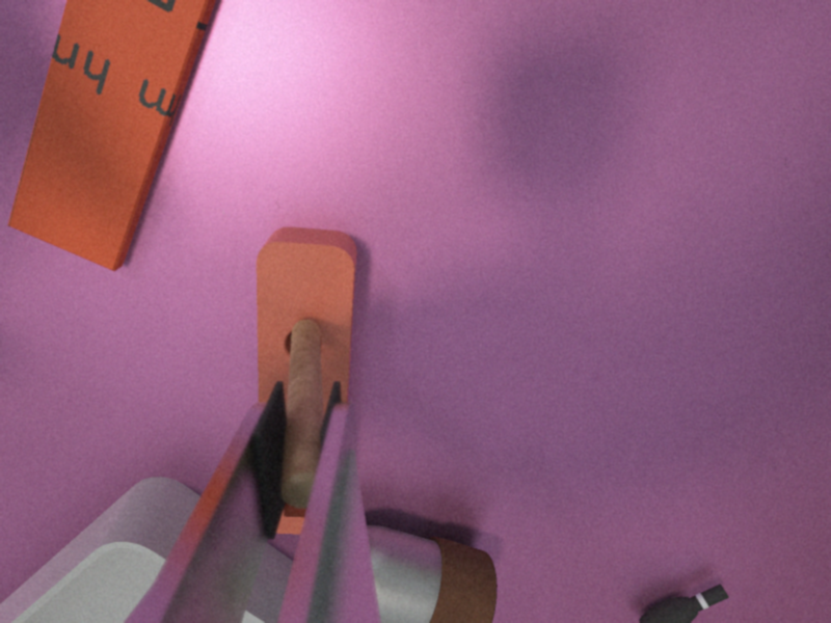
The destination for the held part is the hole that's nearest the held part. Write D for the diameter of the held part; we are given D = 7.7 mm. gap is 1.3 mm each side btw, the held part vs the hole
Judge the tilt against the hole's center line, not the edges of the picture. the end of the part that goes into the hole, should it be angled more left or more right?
right

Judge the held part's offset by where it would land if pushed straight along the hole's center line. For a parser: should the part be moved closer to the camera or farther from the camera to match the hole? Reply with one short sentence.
It should be moved farther from the camera.
